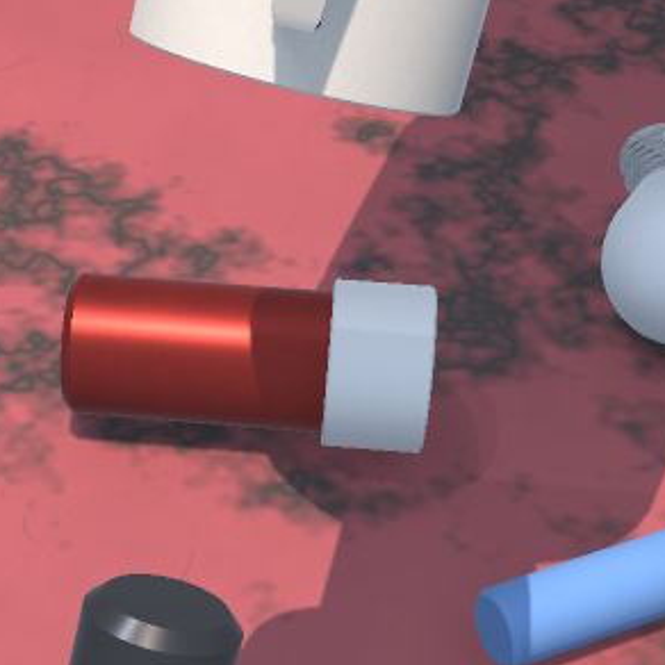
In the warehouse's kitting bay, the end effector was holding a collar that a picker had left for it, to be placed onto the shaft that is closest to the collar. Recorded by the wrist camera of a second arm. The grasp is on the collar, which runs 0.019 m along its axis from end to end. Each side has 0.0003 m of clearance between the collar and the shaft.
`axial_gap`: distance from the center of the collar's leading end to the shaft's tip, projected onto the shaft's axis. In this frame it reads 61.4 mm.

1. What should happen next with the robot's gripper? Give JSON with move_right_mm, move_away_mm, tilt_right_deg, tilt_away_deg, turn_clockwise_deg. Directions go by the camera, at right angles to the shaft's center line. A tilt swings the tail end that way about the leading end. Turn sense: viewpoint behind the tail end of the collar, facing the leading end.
{"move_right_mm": 0.0, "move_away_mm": 0.0, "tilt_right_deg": 0, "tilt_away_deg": 0, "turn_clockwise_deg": 0}

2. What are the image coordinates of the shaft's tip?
x=167, y=602

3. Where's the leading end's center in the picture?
x=294, y=71

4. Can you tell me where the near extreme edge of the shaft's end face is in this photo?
x=161, y=627

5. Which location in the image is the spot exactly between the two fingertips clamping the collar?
x=304, y=13

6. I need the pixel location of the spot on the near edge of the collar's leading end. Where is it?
x=289, y=90

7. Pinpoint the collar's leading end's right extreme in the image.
x=458, y=111

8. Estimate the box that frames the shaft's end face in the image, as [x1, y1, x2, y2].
[103, 573, 230, 631]

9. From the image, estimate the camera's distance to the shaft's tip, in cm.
20.5 cm

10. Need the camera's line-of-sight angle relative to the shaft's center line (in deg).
67°

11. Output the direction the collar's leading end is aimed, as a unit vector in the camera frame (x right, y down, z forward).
[-0.22, 0.90, 0.37]

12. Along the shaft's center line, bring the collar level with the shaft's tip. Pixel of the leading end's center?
x=167, y=602

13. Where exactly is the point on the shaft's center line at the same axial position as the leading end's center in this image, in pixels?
x=294, y=71
